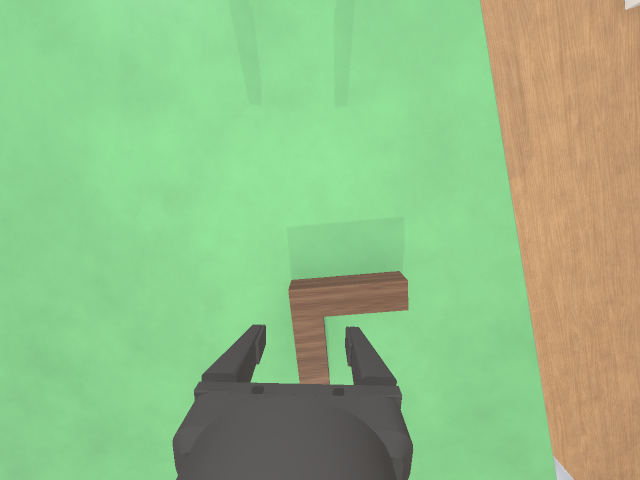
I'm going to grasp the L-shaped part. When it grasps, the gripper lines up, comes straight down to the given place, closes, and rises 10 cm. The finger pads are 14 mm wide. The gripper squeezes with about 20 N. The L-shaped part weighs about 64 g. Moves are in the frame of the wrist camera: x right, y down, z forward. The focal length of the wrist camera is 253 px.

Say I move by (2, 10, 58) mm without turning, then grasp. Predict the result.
It's held firmly, and lifts cleanly.

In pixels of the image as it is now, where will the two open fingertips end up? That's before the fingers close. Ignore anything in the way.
(282, 320) and (341, 321)

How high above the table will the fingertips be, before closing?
16 mm

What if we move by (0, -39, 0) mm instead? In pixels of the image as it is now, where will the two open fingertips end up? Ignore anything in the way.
(266, 273) and (345, 275)

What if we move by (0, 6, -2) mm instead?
(265, 344) and (345, 345)

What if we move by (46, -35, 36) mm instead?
(334, 272) and (399, 273)

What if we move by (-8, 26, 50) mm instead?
(269, 343) and (330, 344)

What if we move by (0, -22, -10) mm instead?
(262, 302) and (346, 304)

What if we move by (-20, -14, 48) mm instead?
(253, 296) and (315, 297)

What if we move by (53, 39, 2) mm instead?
(348, 392) and (426, 394)

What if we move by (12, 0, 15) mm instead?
(287, 326) and (360, 327)
